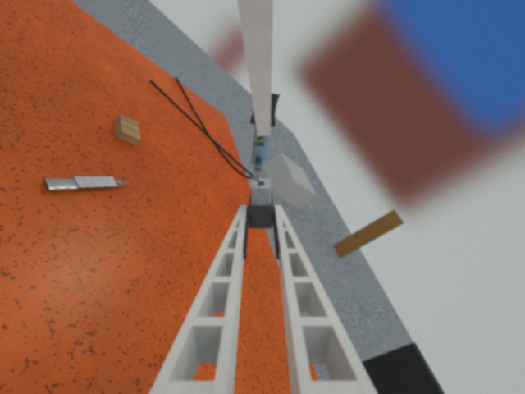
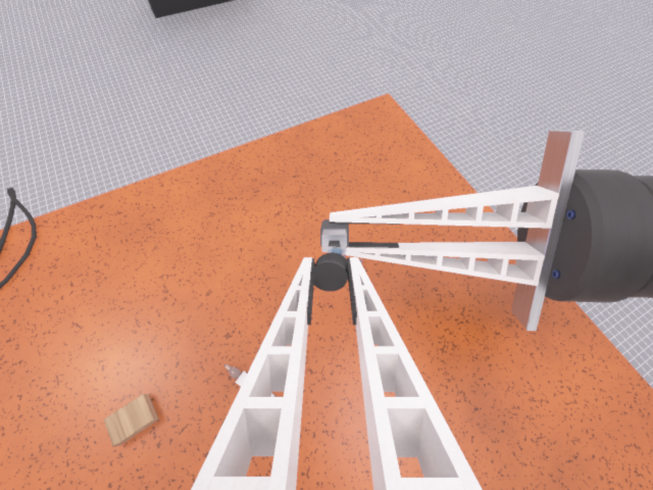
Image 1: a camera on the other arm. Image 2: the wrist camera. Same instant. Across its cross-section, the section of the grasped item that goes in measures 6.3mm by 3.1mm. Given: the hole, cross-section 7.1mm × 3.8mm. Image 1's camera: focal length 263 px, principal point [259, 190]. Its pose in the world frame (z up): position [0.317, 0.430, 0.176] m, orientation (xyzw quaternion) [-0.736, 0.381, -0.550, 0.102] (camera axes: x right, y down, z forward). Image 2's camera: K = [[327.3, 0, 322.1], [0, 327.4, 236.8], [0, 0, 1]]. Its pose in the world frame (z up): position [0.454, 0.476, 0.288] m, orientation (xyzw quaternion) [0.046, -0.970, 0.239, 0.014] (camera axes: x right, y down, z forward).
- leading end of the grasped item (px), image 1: [256, 179]
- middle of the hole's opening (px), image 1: [260, 183]
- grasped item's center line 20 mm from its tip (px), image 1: [260, 142]
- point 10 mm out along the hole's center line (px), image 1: [260, 165]
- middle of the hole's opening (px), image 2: [334, 243]
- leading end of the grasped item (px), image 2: [337, 249]
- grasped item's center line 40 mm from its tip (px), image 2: [329, 274]
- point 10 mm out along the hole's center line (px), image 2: [333, 250]
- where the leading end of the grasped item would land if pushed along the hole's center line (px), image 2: [337, 247]
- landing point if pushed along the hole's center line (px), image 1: [256, 184]

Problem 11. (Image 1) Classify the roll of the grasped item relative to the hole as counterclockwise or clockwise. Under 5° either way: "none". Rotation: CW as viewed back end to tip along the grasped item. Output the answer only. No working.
none

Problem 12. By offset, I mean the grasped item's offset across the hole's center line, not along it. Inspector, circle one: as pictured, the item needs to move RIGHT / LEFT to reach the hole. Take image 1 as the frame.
Right

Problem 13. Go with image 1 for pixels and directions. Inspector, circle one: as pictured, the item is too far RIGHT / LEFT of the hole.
Left

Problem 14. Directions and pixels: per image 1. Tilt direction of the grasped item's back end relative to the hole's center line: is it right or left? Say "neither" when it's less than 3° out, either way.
right

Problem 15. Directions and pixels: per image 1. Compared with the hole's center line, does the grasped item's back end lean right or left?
right

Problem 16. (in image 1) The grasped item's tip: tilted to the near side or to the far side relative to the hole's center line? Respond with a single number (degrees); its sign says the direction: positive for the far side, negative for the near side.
-4

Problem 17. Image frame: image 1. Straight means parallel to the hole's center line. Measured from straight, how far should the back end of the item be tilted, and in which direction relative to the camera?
4°, toward the camera

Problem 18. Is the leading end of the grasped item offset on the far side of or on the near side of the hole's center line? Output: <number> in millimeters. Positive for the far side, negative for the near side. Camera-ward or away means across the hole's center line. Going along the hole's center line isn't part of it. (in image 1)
-2

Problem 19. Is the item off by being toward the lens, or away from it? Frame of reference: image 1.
Toward the lens, 2 mm.

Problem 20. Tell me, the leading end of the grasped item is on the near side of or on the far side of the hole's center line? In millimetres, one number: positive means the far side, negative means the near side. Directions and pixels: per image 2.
2

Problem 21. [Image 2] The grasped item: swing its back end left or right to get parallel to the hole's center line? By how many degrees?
right, 4°

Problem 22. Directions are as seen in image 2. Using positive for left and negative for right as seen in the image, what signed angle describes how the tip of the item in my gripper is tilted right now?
-4°
